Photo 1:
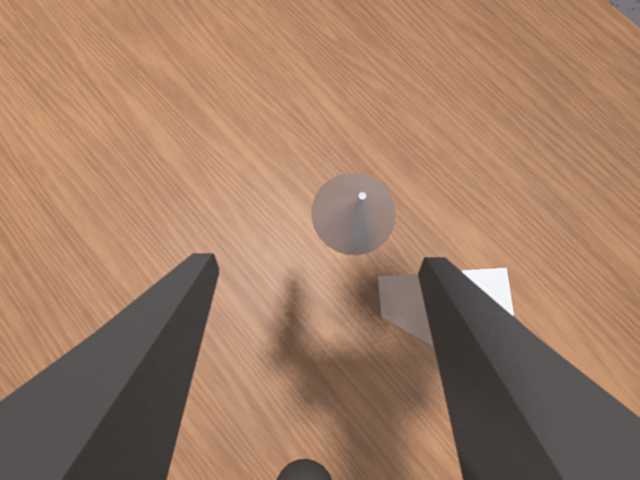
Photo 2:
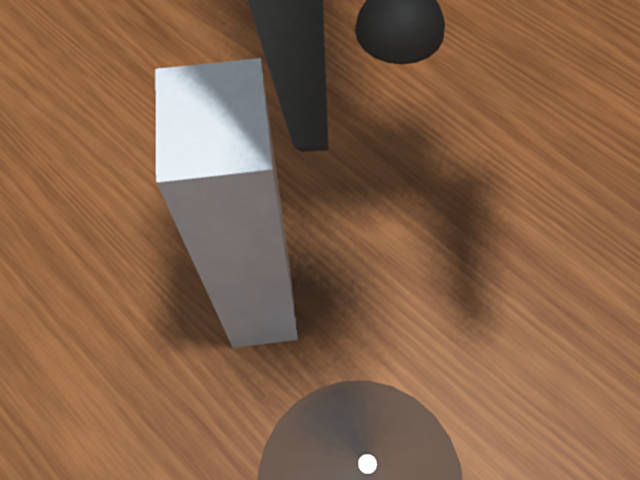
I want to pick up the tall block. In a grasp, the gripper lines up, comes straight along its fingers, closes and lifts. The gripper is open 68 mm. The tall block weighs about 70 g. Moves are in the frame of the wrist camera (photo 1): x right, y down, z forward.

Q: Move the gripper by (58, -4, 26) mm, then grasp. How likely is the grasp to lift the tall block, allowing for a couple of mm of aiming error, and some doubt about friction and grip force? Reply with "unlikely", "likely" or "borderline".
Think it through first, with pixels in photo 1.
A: Open fingertips: (376, 246) and (535, 249)
Their height above the table: 95 mm
Way in: clear.
The fingers overlap it by 30 mm from their tips.
Width at the pads: 25 mm
Once gripped, the pads press on it head-on.
Weight: about 70 g
Center of mass: (422, 300)
The pads can hold that.
Answer: likely
